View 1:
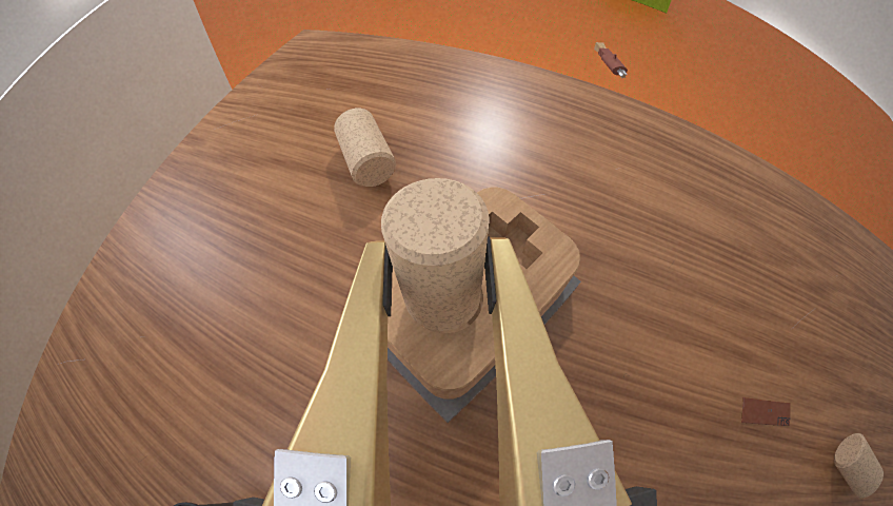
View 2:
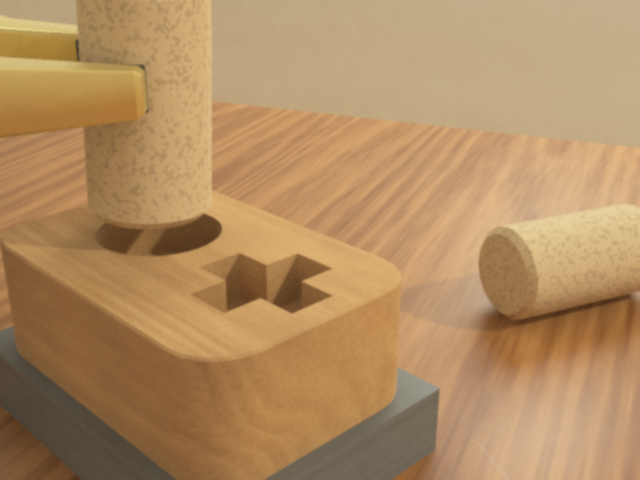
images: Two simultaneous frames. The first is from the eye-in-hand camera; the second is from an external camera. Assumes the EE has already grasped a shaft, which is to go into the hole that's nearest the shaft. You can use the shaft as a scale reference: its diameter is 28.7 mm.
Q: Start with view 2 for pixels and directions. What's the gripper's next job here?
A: Tilt the shaft's top 3° to the left, pivoting on its tip. Shift the shaft 0.16 cm to the right and 0.14 cm nearer to the camera. Then slide it straight in.
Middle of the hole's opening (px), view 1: (445, 296)
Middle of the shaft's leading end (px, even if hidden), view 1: (442, 297)
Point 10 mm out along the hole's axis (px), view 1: (445, 286)
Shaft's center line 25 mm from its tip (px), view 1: (439, 264)
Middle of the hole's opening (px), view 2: (159, 230)
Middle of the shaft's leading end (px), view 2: (150, 211)
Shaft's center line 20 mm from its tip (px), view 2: (148, 128)
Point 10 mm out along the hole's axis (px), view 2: (156, 191)
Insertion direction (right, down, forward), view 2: [-0.01, 0.92, 0.39]
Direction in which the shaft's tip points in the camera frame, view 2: [-0.05, 0.93, 0.36]
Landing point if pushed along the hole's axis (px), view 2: (152, 229)
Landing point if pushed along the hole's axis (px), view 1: (442, 301)

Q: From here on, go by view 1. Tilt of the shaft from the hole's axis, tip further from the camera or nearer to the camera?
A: Nearer

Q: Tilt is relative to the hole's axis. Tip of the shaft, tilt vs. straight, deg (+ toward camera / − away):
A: 2°

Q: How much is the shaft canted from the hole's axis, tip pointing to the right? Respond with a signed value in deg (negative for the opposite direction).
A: 2

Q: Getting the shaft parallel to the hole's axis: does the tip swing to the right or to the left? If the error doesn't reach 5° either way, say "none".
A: none
